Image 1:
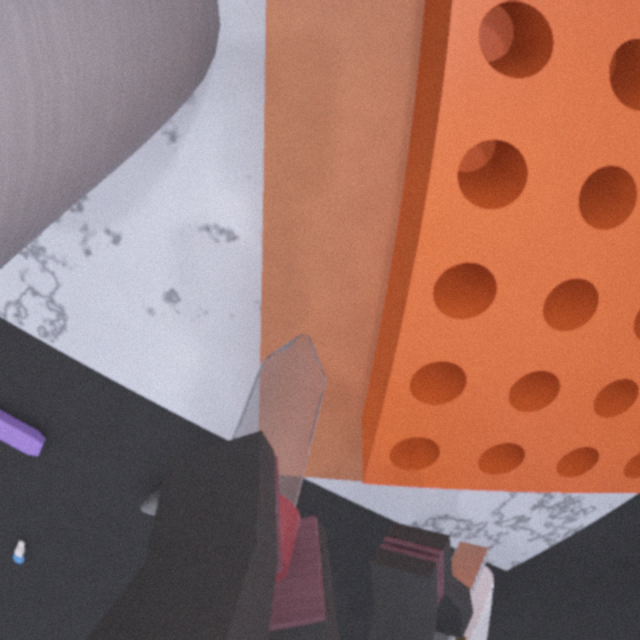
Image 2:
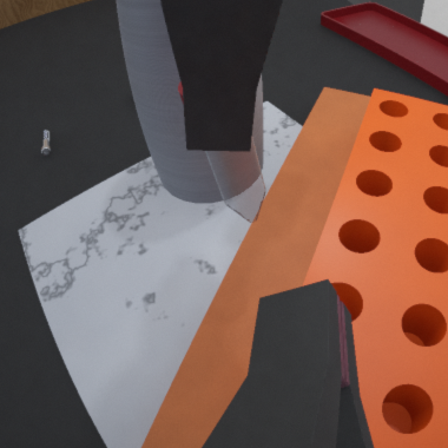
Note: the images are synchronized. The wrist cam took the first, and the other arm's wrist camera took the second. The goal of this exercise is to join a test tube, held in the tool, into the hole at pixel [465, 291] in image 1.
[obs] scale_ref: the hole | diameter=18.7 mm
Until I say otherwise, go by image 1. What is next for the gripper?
Tilt the test tube's tail end 8° to the right, pivoting on its leading end. Shift the test tube 46.0 mm to the right and 1.6 mm toward the viewer. Then push it straight in.
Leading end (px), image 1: x=304, y=339
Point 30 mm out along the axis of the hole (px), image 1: x=489, y=360
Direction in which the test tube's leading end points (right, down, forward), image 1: [0.26, -0.64, 0.72]
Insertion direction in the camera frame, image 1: [0.13, -0.64, 0.76]
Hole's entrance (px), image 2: x=359, y=235
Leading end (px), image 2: x=252, y=218
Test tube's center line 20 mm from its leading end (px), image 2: x=241, y=185
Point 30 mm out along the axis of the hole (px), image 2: x=369, y=188
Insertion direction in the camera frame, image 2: [-0.03, 0.67, 0.74]
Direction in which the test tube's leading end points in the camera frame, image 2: [0.11, 0.67, 0.73]
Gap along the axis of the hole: 10.4 mm
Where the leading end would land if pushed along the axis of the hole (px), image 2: x=254, y=233
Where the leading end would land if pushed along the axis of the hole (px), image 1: x=305, y=317
